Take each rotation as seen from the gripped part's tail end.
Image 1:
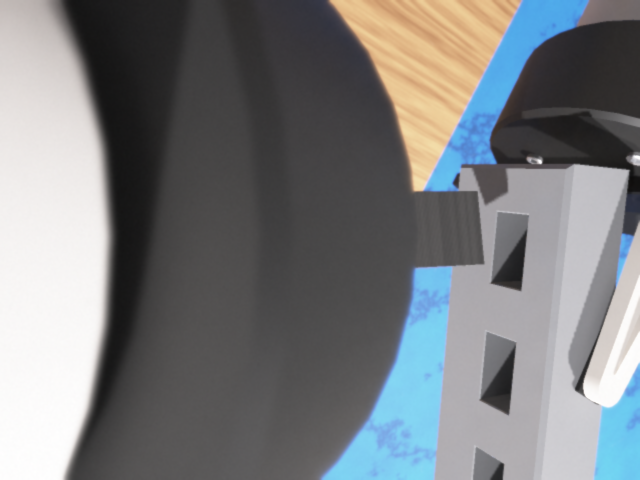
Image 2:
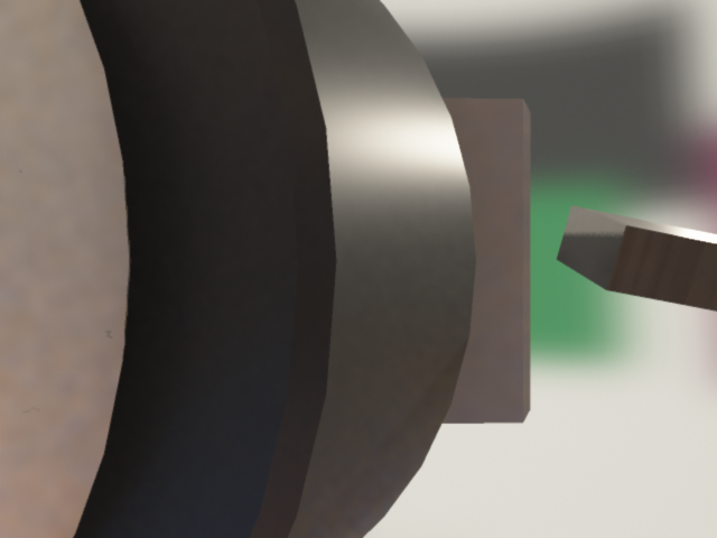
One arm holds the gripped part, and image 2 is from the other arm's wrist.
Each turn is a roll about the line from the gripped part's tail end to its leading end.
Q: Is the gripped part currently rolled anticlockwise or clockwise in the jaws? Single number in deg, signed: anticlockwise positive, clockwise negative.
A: 6
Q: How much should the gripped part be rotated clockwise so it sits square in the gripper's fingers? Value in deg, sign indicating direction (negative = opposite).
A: 6
